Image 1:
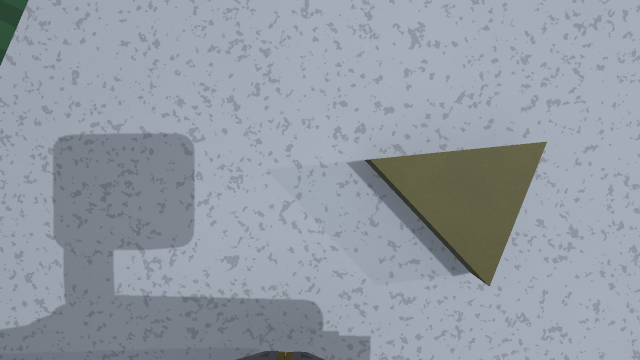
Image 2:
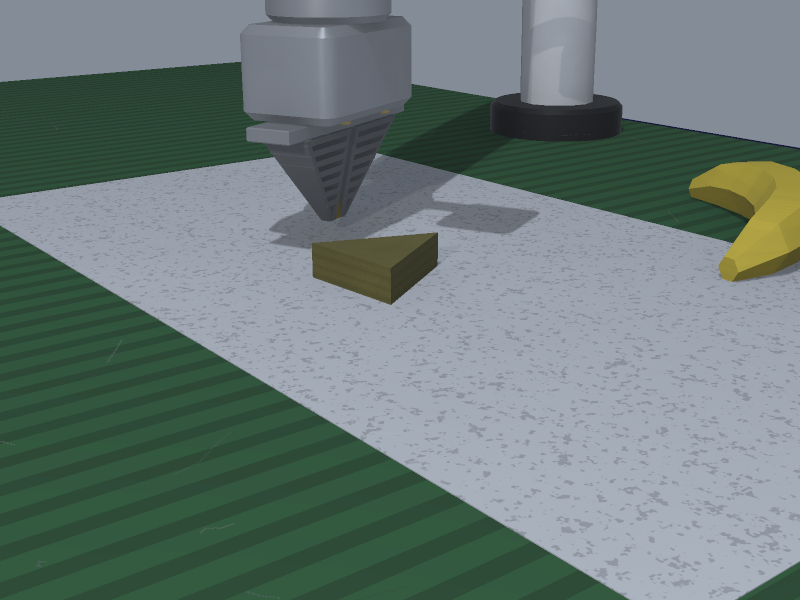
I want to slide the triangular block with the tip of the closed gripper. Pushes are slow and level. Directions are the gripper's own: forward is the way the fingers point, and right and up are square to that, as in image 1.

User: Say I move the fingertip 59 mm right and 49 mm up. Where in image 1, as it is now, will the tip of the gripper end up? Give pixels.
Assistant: (475, 212)

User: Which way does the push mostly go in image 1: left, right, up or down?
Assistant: right

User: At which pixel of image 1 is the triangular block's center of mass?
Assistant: (459, 194)

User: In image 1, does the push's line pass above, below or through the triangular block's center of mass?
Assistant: Below it

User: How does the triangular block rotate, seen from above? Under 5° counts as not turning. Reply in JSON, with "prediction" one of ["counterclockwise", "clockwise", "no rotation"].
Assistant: {"prediction": "counterclockwise"}
